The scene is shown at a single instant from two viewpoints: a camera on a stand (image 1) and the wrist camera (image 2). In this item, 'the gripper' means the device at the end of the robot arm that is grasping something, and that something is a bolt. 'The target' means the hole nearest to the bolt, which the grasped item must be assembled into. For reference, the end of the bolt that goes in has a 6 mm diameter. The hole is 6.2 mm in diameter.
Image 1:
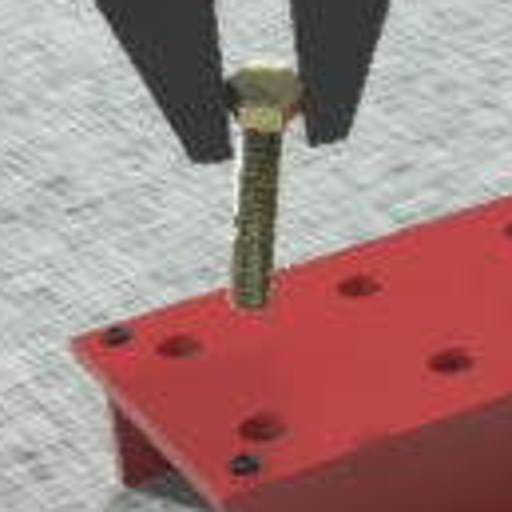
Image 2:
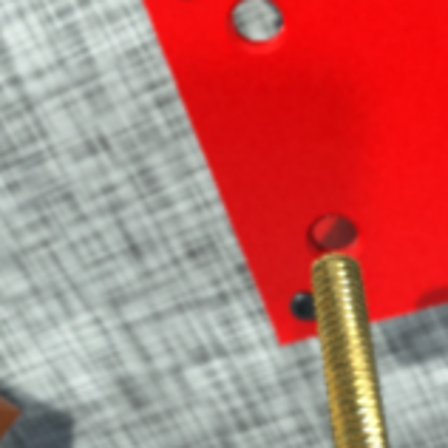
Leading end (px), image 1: (249, 298)
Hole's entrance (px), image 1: (265, 427)
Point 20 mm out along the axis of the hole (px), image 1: (247, 297)
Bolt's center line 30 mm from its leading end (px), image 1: (261, 137)
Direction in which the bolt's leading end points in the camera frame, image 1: [-0.16, 0.80, 0.58]
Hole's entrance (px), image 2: (335, 239)
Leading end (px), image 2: (335, 268)
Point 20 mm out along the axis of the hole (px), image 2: (331, 322)
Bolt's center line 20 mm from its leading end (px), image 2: (356, 412)
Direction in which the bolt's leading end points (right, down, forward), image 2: [-0.13, -0.76, 0.64]
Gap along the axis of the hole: 17 mm
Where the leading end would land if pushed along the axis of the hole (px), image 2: (338, 202)
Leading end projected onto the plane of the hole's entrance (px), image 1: (264, 408)
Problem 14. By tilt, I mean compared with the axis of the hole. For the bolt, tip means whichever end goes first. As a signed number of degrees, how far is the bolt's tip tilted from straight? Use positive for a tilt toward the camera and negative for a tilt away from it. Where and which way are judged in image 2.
+20°
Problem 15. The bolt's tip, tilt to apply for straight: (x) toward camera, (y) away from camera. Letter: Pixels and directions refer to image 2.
y
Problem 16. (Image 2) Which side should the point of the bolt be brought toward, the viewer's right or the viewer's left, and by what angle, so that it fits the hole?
The viewer's right, 9°
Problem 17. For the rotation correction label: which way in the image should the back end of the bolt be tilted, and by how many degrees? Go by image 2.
Left, 9°
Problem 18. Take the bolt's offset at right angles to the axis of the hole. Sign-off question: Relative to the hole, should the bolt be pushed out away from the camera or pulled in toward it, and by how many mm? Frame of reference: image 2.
Out away from the camera, 6 mm
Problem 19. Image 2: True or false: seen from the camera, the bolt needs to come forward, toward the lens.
False
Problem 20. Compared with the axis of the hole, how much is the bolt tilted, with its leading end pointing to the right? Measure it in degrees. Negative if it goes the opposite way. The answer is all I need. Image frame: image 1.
-8
